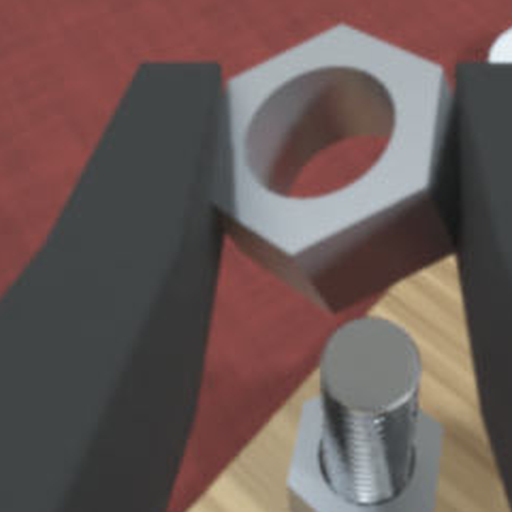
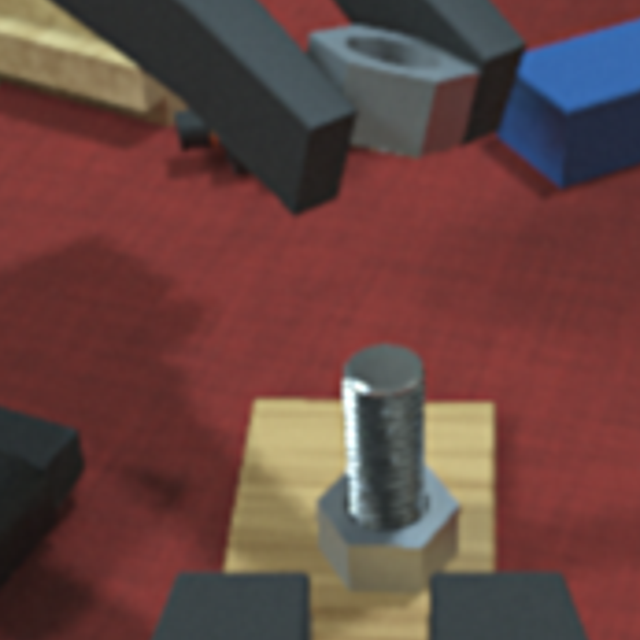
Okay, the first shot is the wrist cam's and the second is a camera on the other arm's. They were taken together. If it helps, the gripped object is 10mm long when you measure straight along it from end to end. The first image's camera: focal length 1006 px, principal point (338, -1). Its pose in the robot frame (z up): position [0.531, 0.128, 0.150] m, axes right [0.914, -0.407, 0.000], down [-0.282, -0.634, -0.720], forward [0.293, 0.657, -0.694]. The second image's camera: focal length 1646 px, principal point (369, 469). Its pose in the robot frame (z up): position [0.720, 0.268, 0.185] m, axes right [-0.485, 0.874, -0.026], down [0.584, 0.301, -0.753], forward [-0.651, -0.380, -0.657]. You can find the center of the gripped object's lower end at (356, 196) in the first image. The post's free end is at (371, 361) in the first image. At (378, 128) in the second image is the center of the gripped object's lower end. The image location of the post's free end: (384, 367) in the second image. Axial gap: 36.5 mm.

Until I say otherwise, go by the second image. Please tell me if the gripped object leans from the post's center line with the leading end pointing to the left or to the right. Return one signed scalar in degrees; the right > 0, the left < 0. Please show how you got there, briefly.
Leading end at (378, 128)
10 mm back along its center line: (394, 53)
If it were straight, that would be at (376, 58)
The difference has a component of 18.2 px to the right
At about 7.86 px/mm, that's 18.2 / 7.86 = 2.3 mm
Its upper end leans asin(2.3 / 10) = 13° that way, so its leading end points to the left
Answer: -13
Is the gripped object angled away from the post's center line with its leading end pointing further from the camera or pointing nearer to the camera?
nearer
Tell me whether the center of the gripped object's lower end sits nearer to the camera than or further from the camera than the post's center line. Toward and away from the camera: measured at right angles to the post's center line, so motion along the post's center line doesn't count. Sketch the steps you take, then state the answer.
The second image: leading end at (378, 128), post at (384, 367)
The first image: leading end at (356, 196), post at (371, 361)
Let g be the gap along the axis, d the offset away from the second image's camera, and s the offset to the right in the second image
s ≈ 0.0 mm
In the second image it looks 31.2 mm out along the axis: 0.79 g + 0.61 d = 31.2
In the first image it looks 13.4 mm out along the axis: 0.44 g - 0.76 d + 0.48 s = 13.4
Solving: g = 36.7 mm, d = 3.6 mm
Answer: further
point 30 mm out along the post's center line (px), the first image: (378, 211)
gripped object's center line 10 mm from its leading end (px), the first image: (319, 130)
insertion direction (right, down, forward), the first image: [0.00, 0.72, 0.69]
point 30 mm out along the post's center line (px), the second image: (379, 186)
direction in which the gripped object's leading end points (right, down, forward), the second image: [-0.20, 0.86, 0.47]
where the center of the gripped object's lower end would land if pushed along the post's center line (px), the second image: (383, 352)
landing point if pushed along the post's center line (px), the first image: (352, 386)
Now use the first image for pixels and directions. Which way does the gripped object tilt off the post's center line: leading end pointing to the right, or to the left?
right
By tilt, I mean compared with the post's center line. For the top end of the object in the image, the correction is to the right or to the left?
right
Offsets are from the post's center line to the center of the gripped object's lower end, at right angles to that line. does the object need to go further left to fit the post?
no
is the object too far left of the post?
yes
